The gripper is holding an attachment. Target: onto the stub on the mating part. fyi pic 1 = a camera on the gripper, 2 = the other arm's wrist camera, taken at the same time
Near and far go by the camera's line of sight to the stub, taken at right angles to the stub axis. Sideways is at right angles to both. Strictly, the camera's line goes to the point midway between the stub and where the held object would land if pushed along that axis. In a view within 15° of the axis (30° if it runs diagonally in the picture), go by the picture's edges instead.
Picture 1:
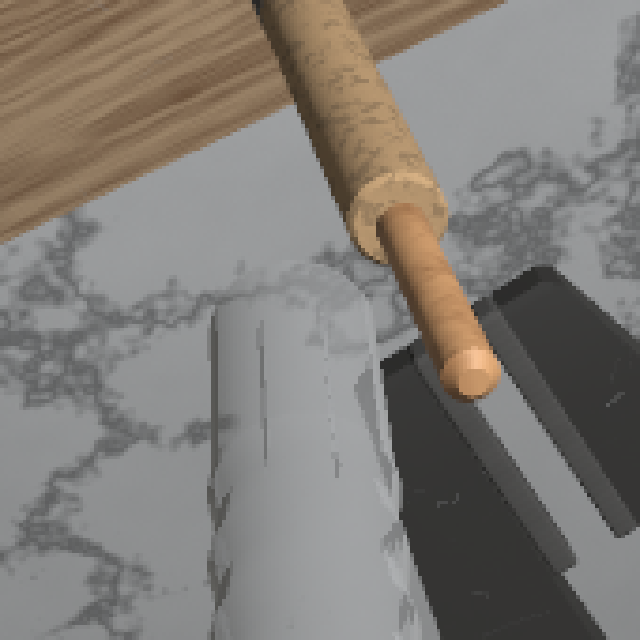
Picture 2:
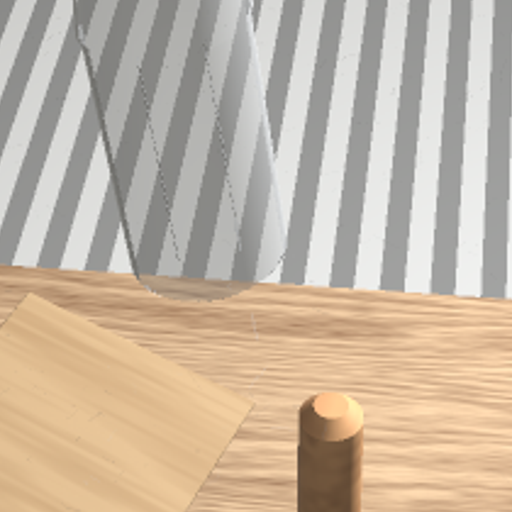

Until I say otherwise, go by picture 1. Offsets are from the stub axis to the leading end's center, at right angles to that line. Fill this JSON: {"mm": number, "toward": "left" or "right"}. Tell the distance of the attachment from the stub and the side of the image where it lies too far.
{"mm": 12.3, "toward": "left"}

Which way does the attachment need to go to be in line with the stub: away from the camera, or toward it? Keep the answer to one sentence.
It needs to go away from the camera.

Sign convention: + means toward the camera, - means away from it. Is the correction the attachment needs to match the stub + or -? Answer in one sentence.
The correction is -.

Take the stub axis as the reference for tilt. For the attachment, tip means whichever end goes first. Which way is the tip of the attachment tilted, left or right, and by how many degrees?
Right, 7 degrees
